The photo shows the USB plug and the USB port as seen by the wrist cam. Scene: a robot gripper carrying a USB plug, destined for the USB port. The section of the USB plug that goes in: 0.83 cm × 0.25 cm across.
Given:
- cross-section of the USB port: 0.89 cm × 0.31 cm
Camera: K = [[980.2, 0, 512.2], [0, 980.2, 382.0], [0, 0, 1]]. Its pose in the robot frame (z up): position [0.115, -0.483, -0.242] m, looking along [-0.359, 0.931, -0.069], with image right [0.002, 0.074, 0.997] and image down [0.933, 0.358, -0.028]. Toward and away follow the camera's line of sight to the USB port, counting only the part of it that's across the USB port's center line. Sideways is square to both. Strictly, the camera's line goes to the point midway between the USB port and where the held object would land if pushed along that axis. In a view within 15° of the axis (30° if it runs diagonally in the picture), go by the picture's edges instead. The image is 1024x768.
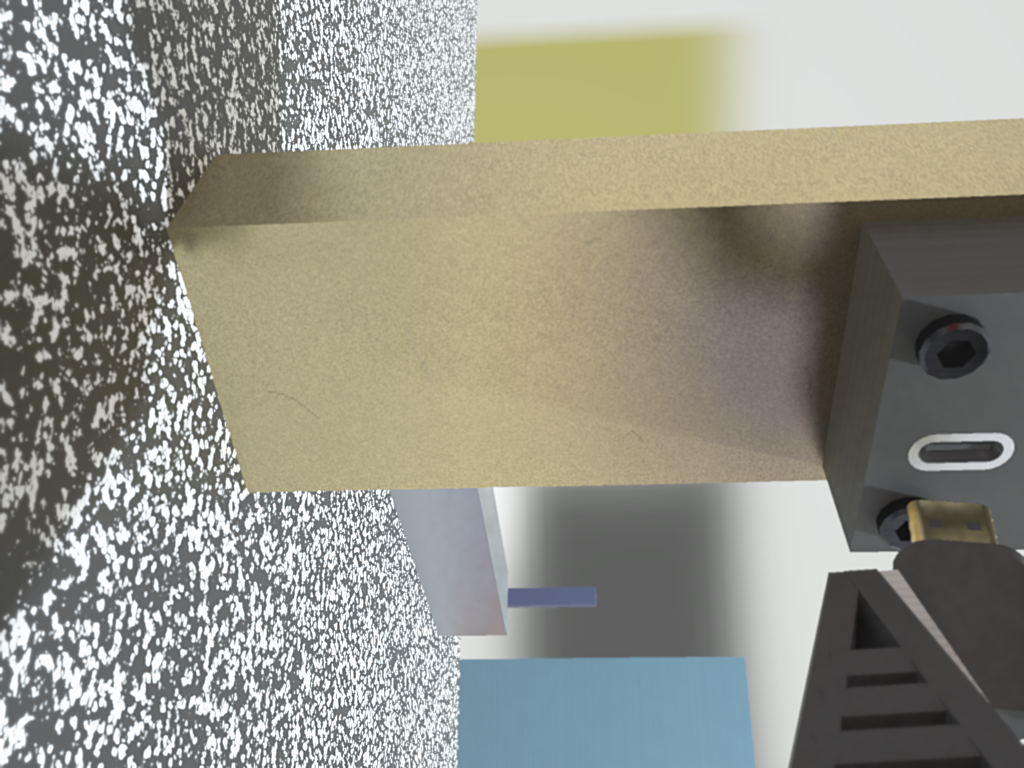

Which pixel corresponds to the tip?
(947, 507)
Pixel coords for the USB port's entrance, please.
(960, 451)
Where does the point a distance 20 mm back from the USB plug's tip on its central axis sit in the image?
(980, 676)
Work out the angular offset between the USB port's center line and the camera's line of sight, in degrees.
45°
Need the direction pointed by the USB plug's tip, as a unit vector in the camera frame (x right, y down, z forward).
[0.16, -0.69, 0.71]
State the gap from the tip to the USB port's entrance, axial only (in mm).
4 mm
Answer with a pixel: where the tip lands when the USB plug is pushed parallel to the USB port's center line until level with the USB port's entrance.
(936, 482)
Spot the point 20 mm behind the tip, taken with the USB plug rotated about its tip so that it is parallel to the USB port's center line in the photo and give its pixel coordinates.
(1017, 663)
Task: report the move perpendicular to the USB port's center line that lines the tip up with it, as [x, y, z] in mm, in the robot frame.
[-2.3, -3.7, 1.7]
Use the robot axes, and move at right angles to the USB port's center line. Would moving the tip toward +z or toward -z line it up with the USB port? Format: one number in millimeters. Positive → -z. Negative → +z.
-2
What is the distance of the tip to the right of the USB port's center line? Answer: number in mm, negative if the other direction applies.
-4
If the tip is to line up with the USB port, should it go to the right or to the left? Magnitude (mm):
Right, 4 mm
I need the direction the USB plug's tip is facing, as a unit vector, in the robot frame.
[-0.90, 0.42, 0.13]
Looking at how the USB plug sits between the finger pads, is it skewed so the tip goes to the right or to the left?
Right
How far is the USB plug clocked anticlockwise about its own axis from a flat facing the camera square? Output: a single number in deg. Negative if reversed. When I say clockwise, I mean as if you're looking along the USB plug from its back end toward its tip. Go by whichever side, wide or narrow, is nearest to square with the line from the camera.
-18
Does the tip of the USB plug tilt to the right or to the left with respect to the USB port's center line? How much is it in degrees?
Right, 10°
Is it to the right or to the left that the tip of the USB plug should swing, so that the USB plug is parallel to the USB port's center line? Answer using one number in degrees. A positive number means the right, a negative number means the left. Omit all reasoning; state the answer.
-10
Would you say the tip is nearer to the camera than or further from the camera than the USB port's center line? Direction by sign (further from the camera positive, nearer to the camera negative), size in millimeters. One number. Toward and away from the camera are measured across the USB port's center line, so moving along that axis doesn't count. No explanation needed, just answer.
3
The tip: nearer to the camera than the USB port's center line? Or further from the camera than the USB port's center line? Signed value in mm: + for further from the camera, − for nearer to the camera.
3
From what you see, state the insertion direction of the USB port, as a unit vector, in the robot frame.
[-0.85, 0.53, 0.00]
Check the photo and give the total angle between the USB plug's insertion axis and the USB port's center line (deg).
10°
